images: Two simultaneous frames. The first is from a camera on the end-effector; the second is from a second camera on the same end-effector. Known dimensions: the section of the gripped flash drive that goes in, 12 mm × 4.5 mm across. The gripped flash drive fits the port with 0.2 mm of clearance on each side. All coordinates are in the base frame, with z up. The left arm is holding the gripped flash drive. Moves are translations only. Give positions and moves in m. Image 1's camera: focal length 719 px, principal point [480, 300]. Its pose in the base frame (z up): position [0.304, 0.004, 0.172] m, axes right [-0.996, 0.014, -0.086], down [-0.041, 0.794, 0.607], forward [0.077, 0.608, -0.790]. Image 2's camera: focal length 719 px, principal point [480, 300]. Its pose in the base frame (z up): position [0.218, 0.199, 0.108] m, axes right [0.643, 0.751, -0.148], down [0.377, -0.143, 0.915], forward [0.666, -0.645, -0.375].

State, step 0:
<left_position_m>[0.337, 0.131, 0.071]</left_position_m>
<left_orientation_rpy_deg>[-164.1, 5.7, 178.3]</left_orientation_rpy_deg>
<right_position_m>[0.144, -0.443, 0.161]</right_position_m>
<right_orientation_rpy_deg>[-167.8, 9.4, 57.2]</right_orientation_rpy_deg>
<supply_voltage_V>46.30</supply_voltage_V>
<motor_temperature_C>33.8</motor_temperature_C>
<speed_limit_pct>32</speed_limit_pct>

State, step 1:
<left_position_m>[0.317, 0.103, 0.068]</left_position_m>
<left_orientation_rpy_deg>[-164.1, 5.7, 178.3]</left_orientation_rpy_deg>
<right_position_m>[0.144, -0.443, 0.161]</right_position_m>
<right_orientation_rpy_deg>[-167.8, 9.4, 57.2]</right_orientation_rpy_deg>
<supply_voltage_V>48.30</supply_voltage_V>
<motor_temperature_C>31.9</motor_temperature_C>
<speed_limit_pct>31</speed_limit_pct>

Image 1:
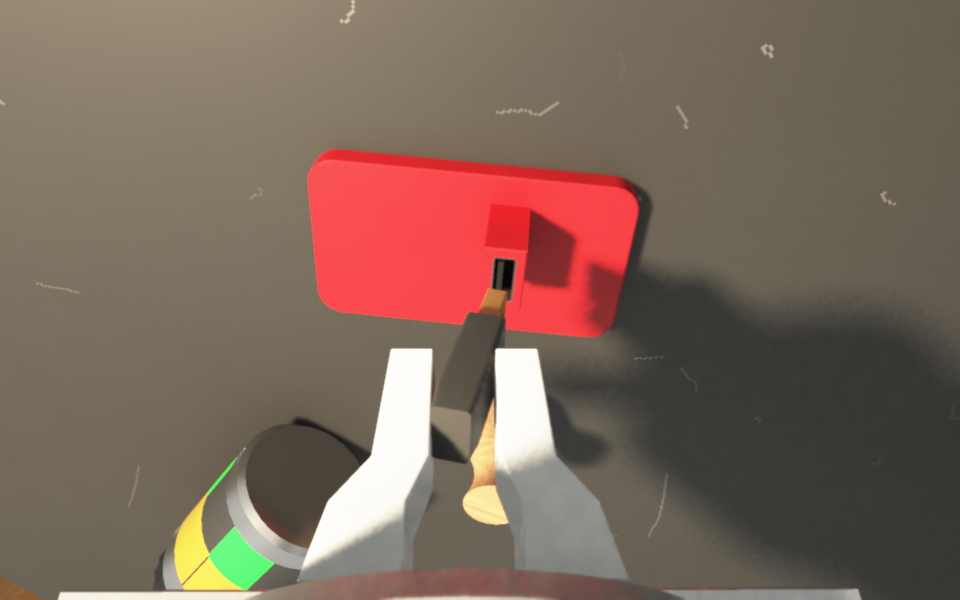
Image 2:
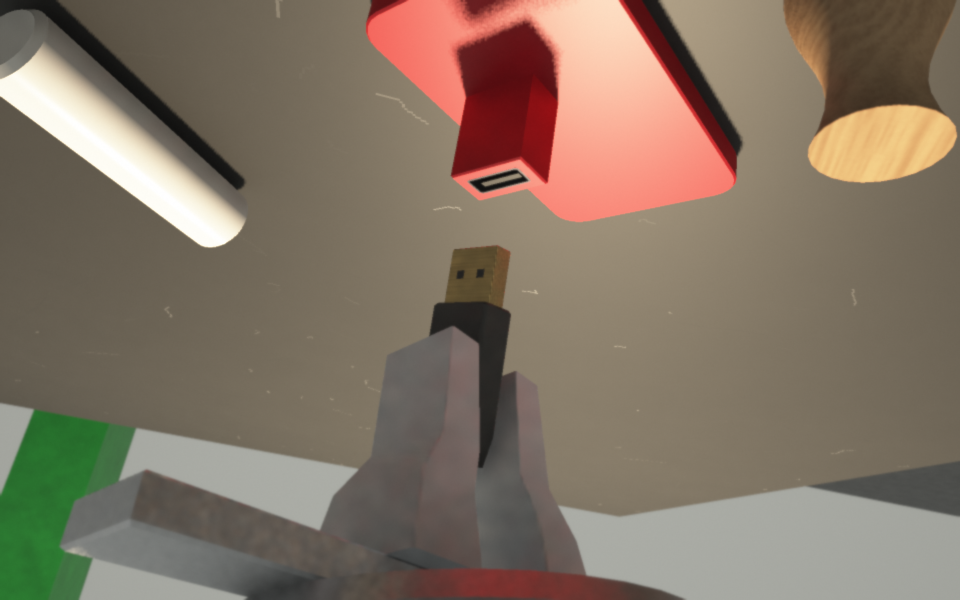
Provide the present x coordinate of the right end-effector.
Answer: 0.144

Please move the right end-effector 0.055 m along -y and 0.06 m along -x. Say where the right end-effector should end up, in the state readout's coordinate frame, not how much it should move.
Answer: [0.084, -0.498, 0.161]

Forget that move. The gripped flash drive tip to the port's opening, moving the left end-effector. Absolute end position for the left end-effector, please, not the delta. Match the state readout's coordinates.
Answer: [0.316, 0.105, 0.052]
